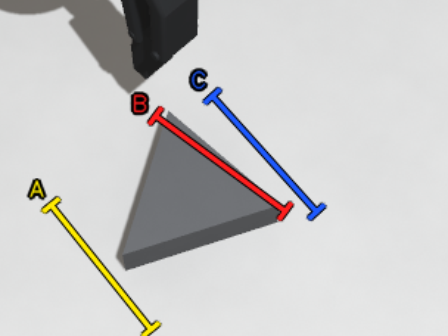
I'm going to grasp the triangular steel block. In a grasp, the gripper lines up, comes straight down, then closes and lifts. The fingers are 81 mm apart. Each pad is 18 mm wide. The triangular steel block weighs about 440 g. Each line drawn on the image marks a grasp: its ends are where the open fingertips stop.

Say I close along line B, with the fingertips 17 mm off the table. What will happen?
It's held firmly, and lifts cleanly.
